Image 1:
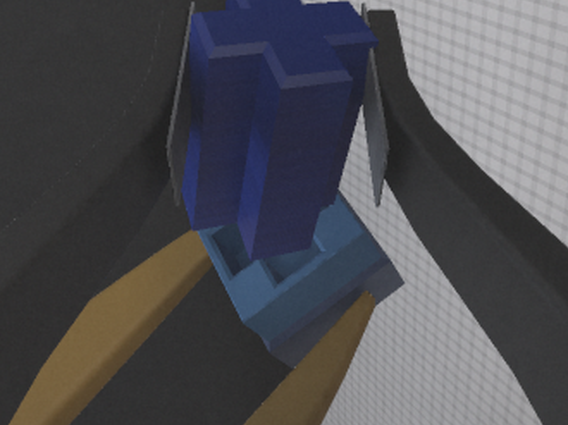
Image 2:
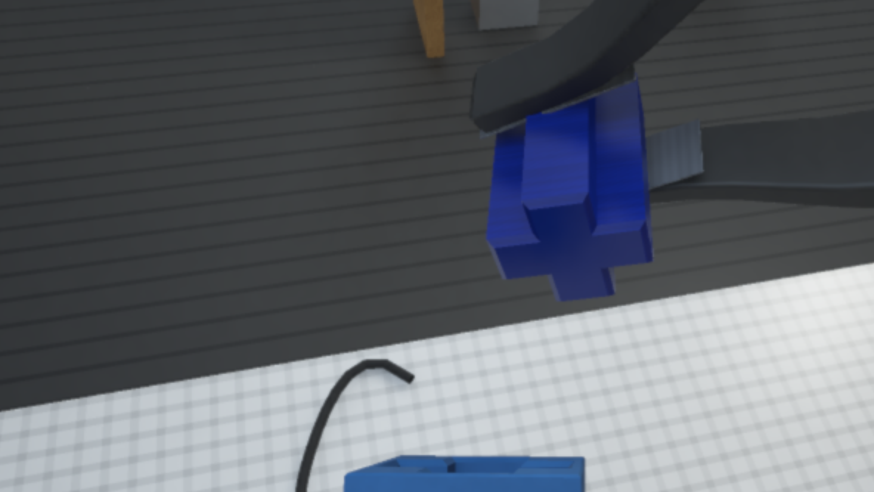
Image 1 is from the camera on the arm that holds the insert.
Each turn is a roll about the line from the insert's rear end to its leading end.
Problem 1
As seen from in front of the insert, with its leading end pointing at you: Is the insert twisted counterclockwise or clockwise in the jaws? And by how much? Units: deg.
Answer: 19° clockwise
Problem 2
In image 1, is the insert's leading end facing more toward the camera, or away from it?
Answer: away
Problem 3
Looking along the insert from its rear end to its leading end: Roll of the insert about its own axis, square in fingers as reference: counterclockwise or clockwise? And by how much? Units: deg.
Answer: 19° counterclockwise
